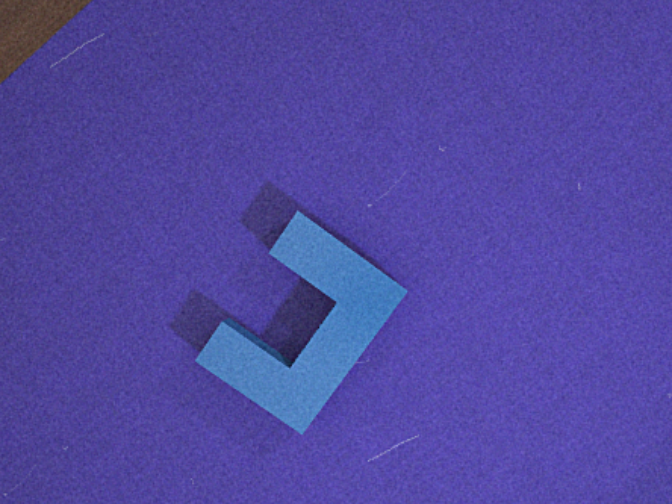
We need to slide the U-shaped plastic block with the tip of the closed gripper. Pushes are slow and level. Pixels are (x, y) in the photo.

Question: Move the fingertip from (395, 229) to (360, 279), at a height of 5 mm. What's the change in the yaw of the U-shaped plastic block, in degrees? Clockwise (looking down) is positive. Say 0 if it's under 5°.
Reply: 0
